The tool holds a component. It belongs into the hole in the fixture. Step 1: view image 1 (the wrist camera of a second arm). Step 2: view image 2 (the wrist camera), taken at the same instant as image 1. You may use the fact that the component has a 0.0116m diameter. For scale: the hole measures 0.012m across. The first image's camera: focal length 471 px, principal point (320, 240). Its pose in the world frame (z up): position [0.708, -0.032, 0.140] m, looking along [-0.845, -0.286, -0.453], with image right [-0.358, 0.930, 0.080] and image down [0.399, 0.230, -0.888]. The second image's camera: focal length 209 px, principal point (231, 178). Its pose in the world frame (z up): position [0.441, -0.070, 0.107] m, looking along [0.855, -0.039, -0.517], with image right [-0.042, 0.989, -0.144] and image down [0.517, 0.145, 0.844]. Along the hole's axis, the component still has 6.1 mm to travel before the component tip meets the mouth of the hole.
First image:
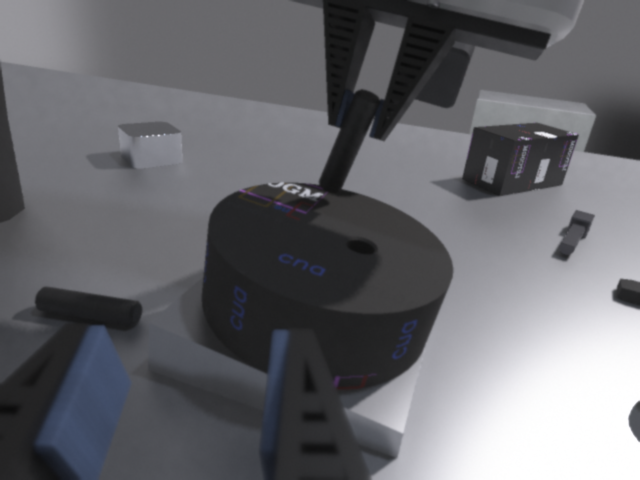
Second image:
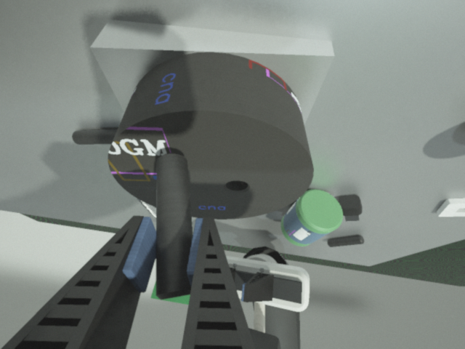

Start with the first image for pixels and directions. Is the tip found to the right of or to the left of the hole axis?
Left
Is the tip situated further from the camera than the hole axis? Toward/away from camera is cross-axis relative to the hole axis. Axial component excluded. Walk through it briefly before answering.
The first image: tip at (329, 187), hole at (361, 245)
The second image: tip at (172, 159), hole at (236, 187)
Let g be the gap along the axis, d the offset away from the first image's camera, and s the offset to the right in the first image
s ≈ -19.9 mm
In the first image it looks 22.1 mm out along the axis: 0.88 g + 0.47 d + 0.03 s = 22.1
In the second image it looks -10.6 mm out along the axis: 0.88 g - 0.48 d - 0.08 s = -10.6
Solving: g = 6.2 mm, d = 36.7 mm
Answer: Yes
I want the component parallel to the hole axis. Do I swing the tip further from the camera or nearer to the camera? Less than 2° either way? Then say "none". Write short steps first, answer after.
Tip at (329, 187)
30 mm back along its center line: (353, 131)
If it were straight, that would be at (342, 126)
The difference has a component of 1.6 px nearer to the camera
At about 0.62 px/mm, that's 1.6 / 0.62 = 2.6 mm
Its back end leans asin(2.6 / 30) = 5° that way, so its tip points further from the camera
Answer: Nearer
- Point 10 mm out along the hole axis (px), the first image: (367, 223)
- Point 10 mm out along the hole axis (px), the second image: (236, 204)
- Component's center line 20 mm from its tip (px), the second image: (173, 207)
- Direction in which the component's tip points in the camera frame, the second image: [-0.16, -0.87, 0.47]
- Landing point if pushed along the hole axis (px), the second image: (174, 147)
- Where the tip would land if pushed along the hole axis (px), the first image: (326, 199)
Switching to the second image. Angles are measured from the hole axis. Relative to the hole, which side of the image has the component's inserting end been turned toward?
Left
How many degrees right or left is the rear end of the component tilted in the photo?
11° right.
